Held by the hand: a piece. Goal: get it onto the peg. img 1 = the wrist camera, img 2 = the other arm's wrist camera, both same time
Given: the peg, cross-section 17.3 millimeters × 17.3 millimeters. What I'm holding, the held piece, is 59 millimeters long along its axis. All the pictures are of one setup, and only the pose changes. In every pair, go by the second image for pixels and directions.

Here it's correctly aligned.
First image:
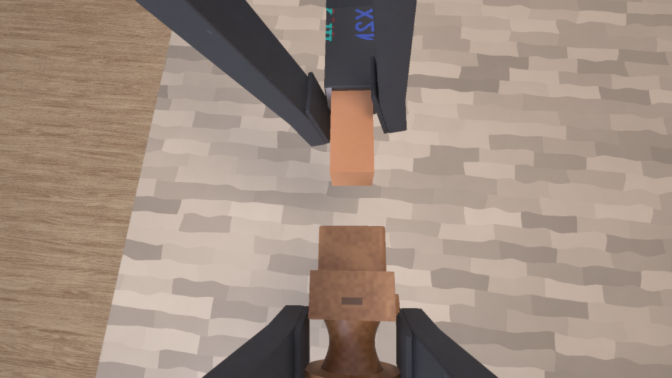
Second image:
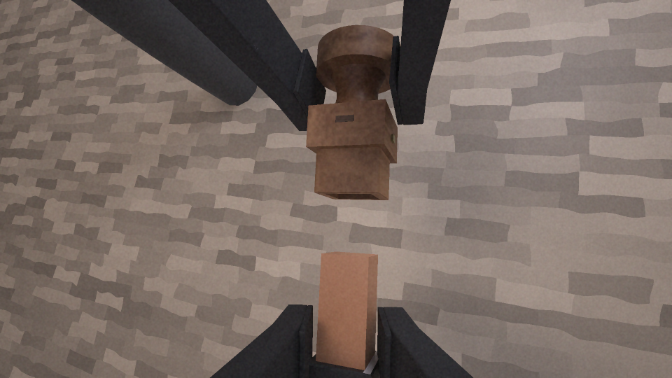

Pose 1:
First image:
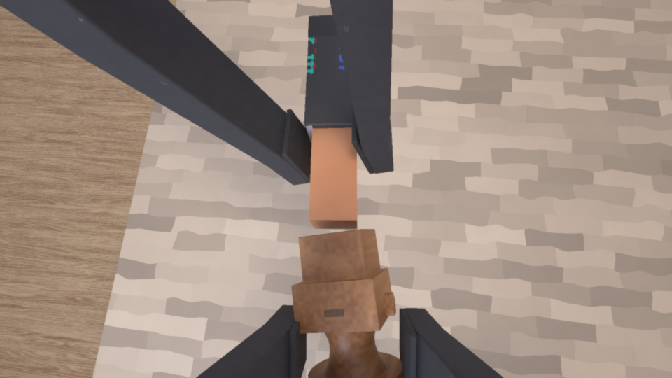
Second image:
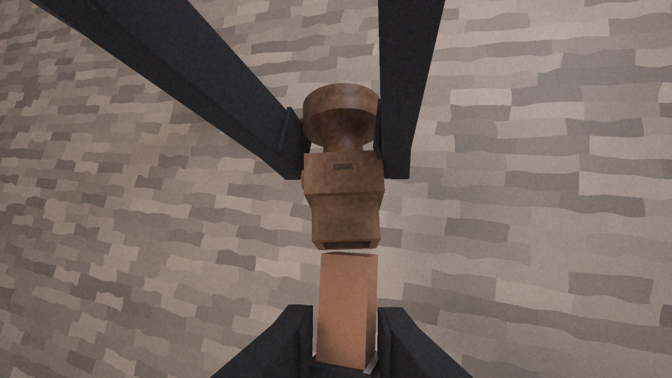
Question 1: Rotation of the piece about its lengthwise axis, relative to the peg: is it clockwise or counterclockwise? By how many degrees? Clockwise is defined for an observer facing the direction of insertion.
counterclockwise, 15°
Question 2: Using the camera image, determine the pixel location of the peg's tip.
(350, 254)
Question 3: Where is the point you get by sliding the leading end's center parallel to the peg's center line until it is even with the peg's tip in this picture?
(346, 253)
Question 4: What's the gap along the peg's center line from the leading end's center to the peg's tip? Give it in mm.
3.1 mm

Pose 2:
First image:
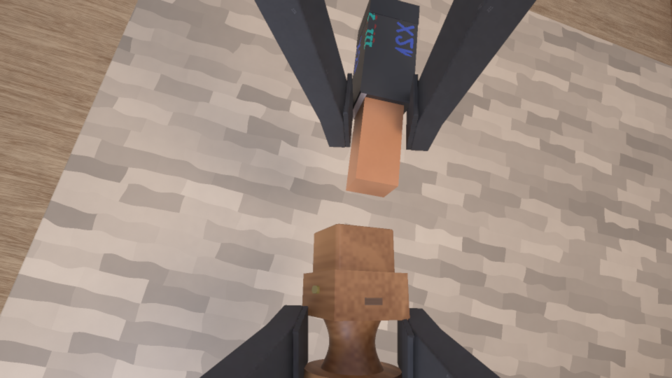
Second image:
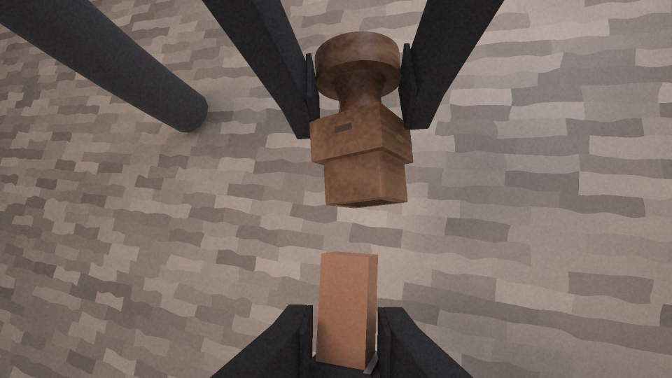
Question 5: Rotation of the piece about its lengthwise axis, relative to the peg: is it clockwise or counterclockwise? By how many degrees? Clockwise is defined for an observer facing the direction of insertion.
clockwise, 13°
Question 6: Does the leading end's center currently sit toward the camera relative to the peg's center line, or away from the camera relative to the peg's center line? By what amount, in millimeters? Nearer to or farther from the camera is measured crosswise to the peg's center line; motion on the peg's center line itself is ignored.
toward, 1.5 mm
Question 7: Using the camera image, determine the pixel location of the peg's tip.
(350, 254)
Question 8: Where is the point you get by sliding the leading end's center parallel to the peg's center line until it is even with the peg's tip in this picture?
(366, 255)
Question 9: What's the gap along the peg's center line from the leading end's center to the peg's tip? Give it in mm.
19.0 mm

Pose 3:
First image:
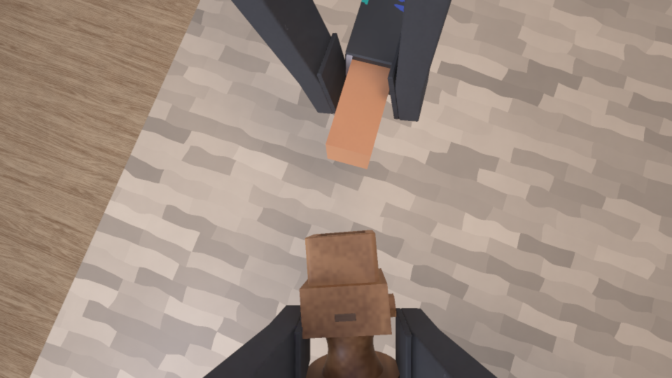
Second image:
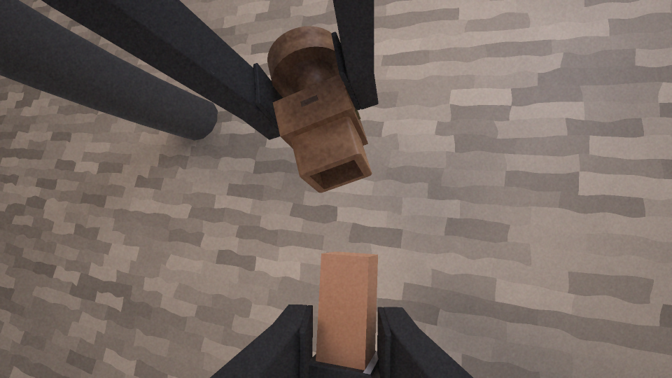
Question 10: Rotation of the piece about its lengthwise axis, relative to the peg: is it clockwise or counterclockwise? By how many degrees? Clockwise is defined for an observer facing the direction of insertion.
counterclockwise, 3°
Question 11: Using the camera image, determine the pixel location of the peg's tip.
(350, 254)
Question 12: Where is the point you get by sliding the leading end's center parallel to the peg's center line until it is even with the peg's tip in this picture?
(334, 253)
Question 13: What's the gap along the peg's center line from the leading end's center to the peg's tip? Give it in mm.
29.5 mm

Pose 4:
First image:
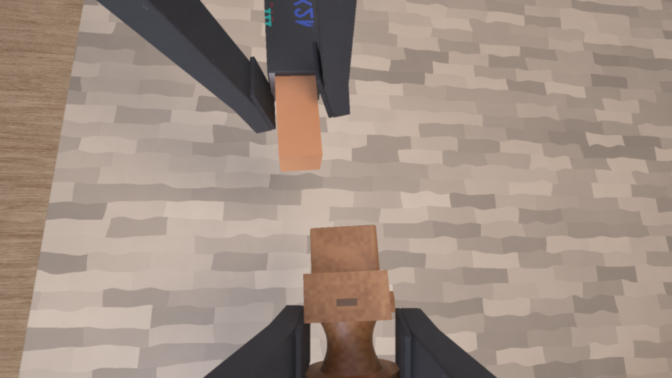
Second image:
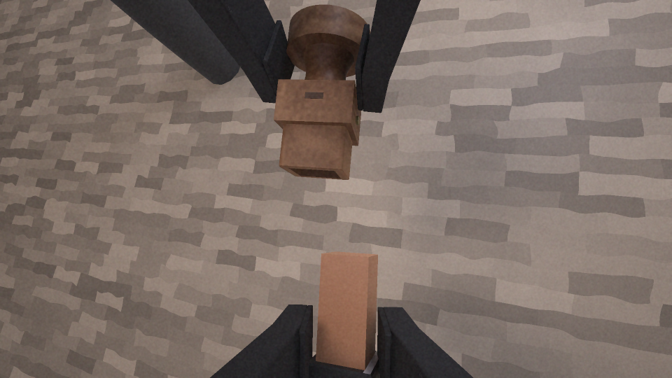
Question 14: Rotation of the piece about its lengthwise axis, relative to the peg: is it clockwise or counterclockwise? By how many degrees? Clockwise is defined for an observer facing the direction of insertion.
counterclockwise, 9°
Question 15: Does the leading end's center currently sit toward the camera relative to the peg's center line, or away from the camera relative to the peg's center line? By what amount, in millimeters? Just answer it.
away, 2.3 mm
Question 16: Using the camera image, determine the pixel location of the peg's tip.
(350, 254)
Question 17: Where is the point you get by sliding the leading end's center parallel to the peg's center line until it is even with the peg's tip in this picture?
(311, 251)
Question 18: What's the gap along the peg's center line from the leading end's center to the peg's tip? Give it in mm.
30.3 mm
